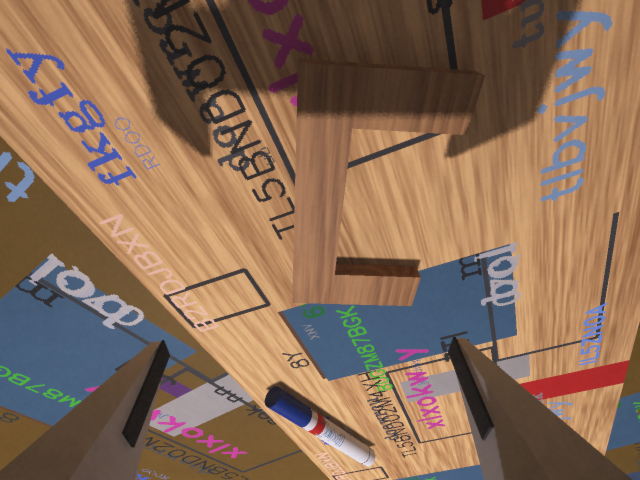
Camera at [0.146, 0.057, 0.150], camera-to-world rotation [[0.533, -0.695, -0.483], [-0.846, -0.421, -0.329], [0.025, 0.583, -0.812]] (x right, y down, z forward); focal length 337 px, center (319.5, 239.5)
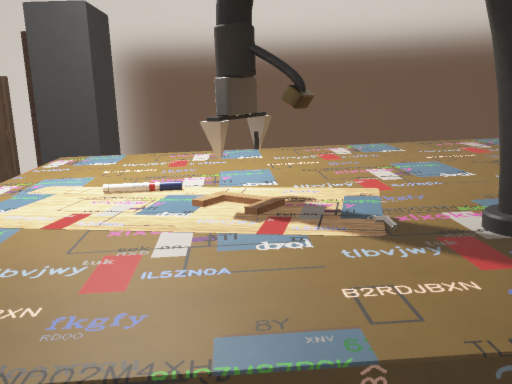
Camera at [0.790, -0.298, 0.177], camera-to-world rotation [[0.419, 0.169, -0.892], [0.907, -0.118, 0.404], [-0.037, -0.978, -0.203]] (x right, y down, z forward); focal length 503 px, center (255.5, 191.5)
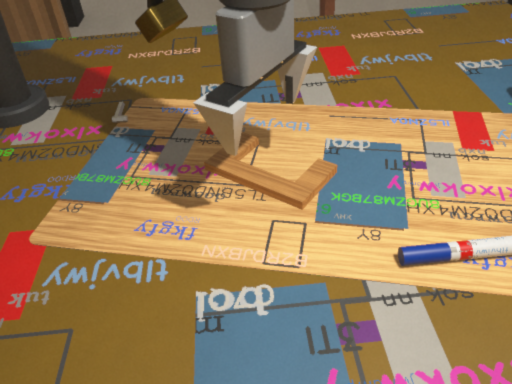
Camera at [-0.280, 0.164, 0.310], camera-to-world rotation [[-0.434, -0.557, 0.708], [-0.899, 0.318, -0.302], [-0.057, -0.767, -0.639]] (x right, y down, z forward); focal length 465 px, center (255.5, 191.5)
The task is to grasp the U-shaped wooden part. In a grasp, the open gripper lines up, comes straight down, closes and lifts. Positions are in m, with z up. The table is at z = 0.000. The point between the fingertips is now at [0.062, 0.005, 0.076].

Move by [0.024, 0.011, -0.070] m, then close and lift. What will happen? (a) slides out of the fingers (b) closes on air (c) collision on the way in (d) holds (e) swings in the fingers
d
